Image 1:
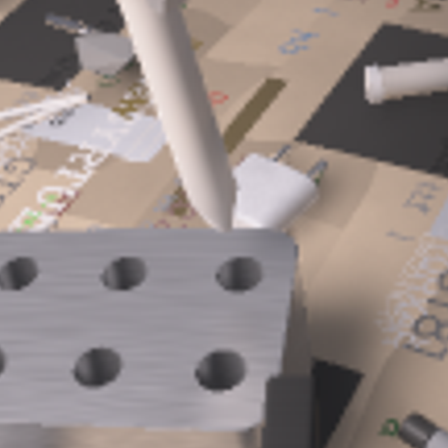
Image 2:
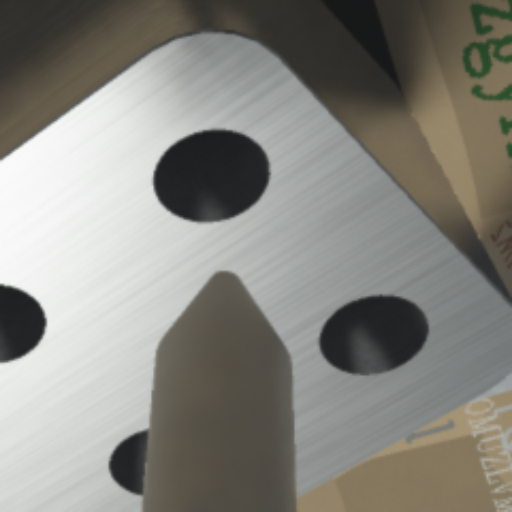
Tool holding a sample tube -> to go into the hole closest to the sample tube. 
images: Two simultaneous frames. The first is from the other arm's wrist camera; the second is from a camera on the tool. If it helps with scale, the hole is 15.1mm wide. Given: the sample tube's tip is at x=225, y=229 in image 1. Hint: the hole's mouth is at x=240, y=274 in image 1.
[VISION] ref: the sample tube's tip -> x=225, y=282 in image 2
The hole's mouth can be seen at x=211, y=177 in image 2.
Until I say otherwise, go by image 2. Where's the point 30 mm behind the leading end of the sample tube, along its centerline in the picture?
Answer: x=219, y=490

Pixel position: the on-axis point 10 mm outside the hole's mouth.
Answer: x=226, y=227

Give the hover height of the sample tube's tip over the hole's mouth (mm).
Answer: 19.0 mm

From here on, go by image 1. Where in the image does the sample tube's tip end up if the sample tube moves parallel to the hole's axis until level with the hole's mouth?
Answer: x=234, y=272

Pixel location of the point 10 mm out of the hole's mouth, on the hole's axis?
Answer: x=235, y=251

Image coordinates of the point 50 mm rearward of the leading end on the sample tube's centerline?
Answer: x=176, y=84

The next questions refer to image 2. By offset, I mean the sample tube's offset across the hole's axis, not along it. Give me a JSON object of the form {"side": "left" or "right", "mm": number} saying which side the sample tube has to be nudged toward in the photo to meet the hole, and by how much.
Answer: {"side": "right", "mm": 1.9}

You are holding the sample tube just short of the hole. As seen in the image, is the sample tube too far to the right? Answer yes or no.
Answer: No

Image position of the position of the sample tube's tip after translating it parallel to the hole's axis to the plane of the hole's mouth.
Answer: x=197, y=182

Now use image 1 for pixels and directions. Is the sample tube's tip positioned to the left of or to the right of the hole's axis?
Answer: Left

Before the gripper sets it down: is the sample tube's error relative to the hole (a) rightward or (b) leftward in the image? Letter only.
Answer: b
